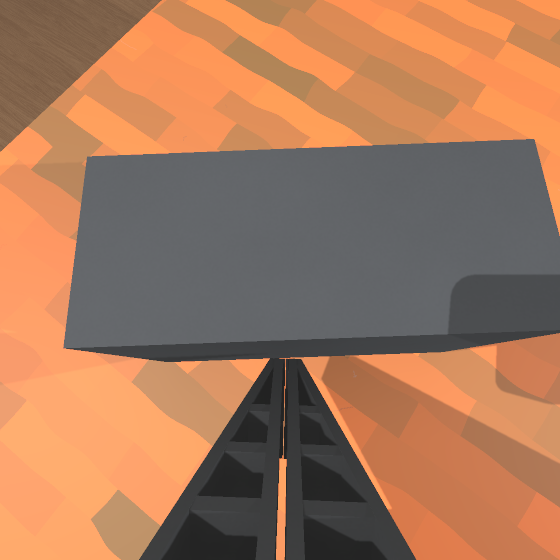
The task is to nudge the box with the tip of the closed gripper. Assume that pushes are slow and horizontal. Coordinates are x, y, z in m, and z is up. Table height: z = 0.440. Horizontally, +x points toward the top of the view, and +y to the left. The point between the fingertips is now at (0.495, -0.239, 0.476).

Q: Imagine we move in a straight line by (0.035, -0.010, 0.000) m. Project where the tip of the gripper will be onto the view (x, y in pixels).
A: (311, 276)

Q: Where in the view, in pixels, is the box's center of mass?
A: (306, 277)

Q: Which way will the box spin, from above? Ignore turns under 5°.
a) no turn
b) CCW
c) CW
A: a
